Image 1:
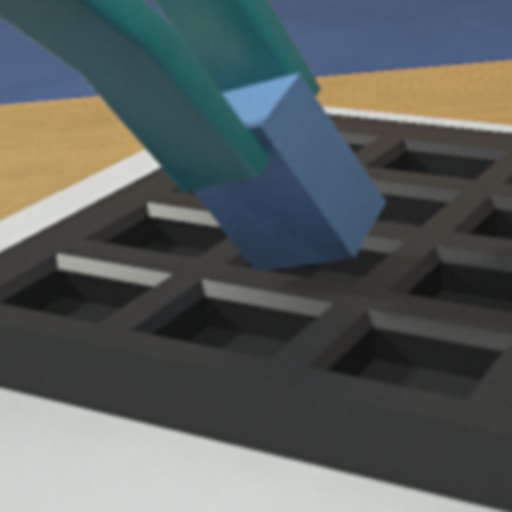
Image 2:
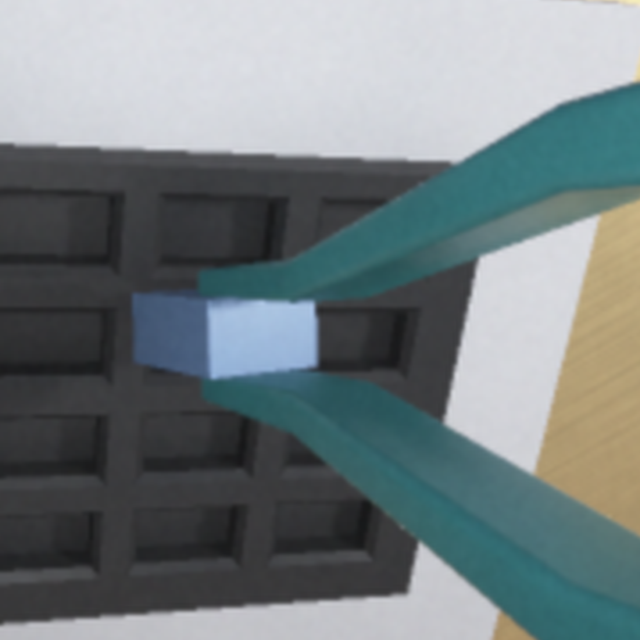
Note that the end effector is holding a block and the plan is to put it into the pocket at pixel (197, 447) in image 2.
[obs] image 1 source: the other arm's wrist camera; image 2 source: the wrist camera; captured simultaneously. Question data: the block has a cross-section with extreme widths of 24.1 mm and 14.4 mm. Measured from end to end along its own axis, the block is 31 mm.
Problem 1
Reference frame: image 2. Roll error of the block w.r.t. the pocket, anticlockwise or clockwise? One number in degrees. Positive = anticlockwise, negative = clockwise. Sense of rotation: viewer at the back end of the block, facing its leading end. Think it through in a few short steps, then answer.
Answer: Across its leading end, its midline runs from [182, 290] to [184, 357]
Matched to the pocket, that would run from [182, 290] to [184, 357]
So it's rolled about 0°
So: 0
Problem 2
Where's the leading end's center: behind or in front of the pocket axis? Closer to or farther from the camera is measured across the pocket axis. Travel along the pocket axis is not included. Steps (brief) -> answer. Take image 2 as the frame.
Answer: Image 2: leading end at [183, 323], pocket at [197, 447]
Image 1: leading end at [321, 237], pocket at [382, 200]
Let g be the gap along the axis, d the offset away from image 2's camera, and s the offset to the right in image 2
s ≈ 7.4 mm
In image 2 it looks -25.6 mm out along the axis: 0.57 g + 0.82 d - 0.02 s = -25.6
In image 1 it looks -5.6 mm out along the axis: 0.92 g + 0.38 d + 0.05 s = -5.6
Solving: g = 8.9 mm, d = -37.2 mm
So: in front
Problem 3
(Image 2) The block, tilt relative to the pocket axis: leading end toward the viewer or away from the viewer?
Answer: away
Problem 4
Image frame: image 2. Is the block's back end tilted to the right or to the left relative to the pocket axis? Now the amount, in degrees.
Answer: right, 24°
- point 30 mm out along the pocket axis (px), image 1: [373, 71]
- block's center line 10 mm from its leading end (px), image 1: [292, 198]
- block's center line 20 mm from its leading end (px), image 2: [233, 330]
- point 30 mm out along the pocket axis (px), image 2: [226, 525]
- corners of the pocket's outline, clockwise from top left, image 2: [148, 420], [252, 417], [245, 473], [143, 477]
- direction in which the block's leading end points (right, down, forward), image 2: [-0.51, 0.00, 0.86]
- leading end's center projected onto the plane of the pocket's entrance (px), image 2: [176, 306]
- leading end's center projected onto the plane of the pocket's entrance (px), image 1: [325, 281]
